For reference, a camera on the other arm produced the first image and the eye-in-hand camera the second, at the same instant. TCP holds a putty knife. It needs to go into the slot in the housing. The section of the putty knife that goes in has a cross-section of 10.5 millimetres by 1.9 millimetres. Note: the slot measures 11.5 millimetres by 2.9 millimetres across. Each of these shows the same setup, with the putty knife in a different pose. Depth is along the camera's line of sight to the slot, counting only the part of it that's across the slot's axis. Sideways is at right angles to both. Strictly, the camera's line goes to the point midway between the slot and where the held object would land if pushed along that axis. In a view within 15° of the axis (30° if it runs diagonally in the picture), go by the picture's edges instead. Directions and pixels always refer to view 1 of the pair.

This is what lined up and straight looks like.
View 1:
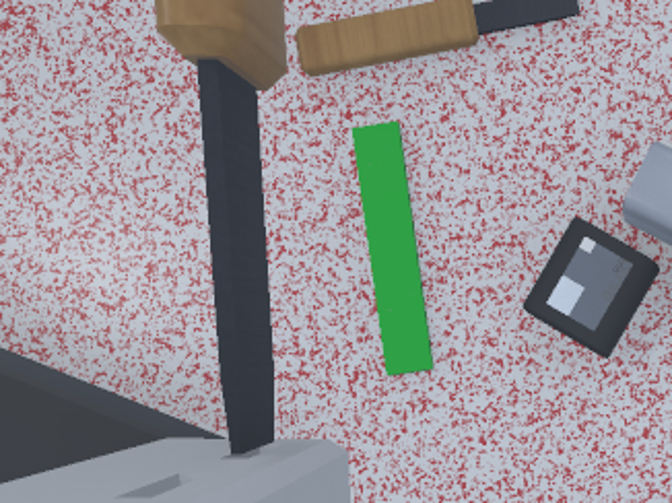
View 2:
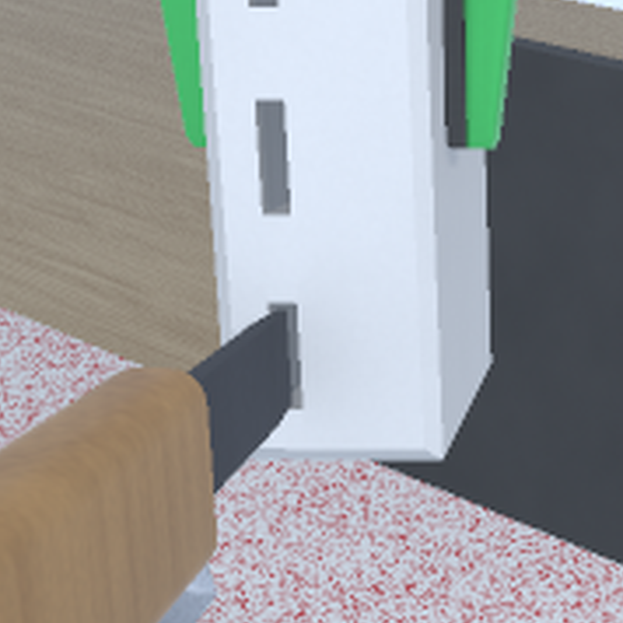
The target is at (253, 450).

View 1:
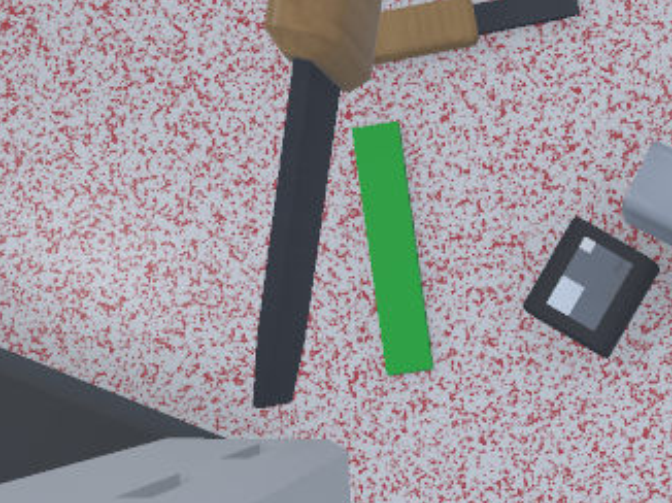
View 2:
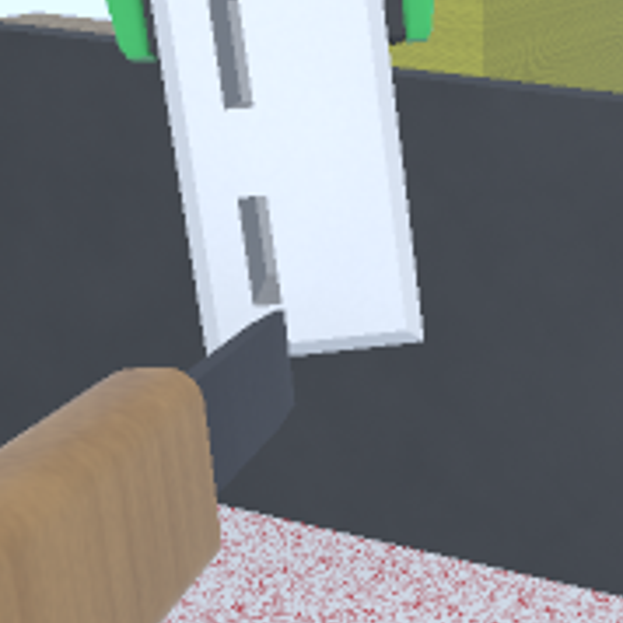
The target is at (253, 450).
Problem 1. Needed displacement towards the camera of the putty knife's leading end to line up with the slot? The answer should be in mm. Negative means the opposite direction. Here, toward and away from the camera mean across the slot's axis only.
+11

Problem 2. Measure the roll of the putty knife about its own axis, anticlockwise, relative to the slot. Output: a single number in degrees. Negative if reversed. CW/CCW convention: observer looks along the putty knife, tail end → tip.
-1.9
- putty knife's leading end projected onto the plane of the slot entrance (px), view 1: (275, 438)

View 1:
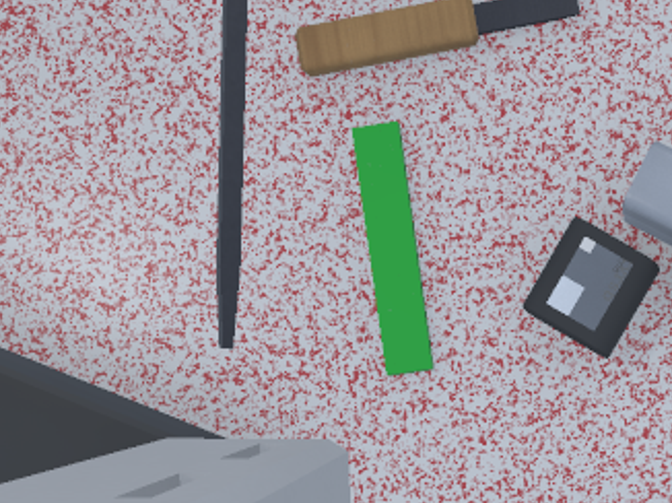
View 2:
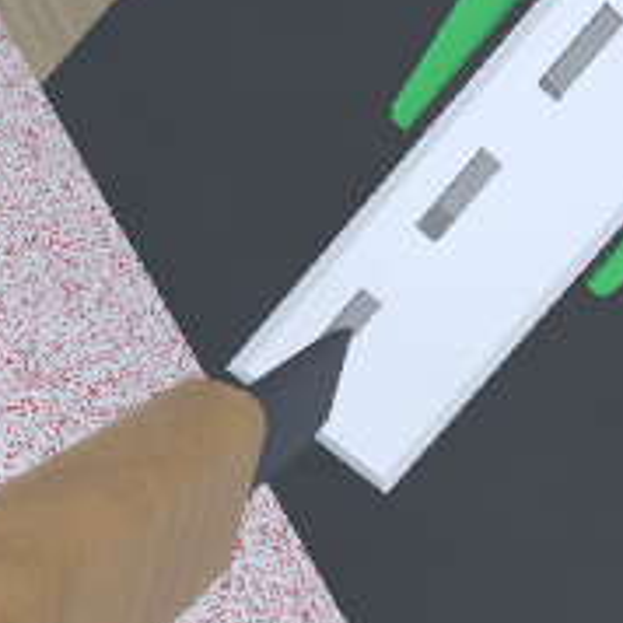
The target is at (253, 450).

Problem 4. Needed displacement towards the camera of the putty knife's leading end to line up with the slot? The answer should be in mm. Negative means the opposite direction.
+1

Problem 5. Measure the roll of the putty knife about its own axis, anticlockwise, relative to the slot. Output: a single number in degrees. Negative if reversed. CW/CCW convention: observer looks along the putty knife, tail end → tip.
+23.8
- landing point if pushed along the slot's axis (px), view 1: (233, 450)

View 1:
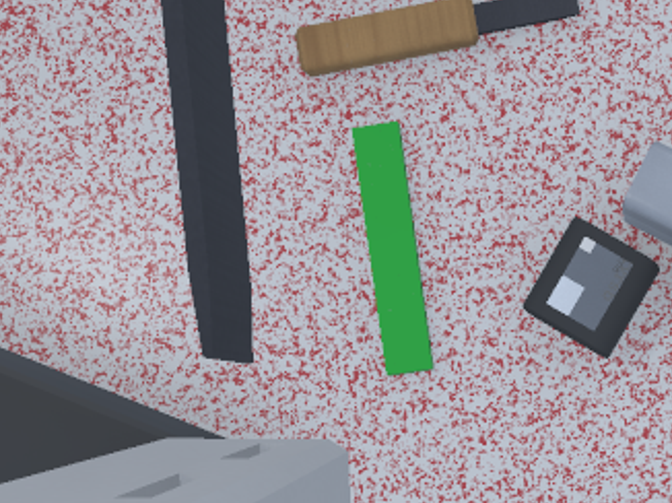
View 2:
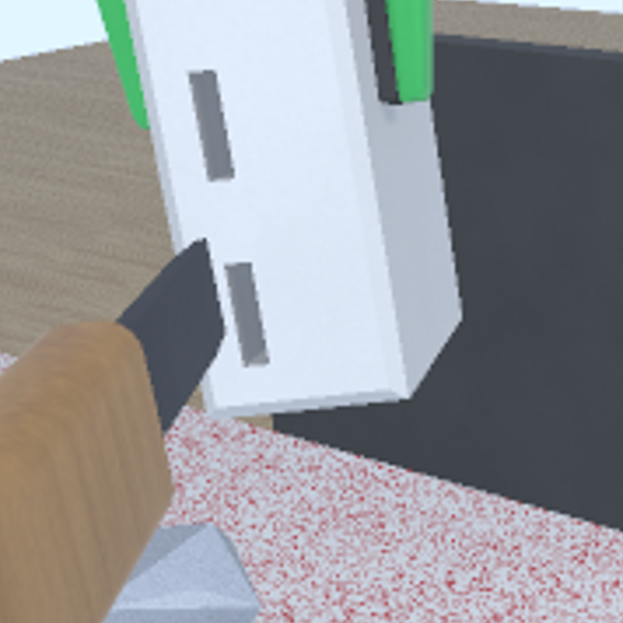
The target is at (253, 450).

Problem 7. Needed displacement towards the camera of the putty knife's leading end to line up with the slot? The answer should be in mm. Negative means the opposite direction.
-5

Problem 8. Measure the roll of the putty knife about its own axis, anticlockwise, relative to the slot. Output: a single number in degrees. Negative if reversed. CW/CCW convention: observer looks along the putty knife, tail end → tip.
-0.6
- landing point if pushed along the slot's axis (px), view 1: (236, 457)

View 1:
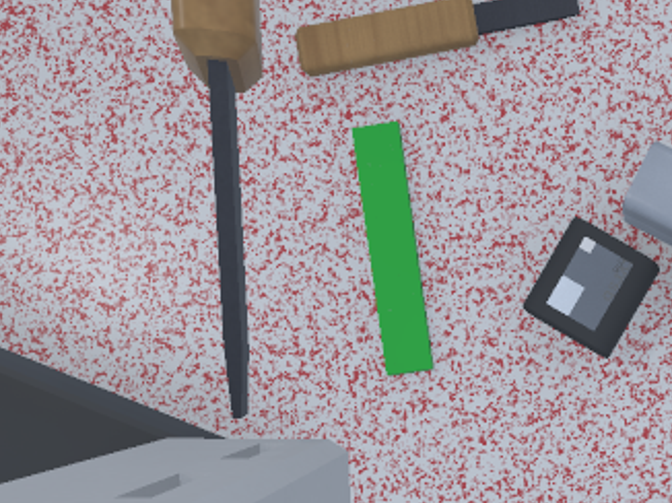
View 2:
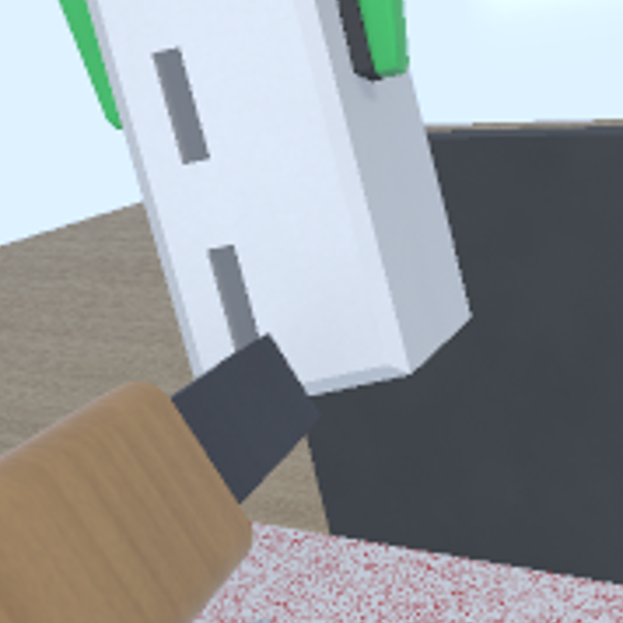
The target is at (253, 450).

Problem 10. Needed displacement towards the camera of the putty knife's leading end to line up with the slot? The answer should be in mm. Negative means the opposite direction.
+10

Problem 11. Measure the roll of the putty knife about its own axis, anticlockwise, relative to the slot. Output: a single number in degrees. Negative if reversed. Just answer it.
+16.2
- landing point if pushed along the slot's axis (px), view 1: (242, 440)
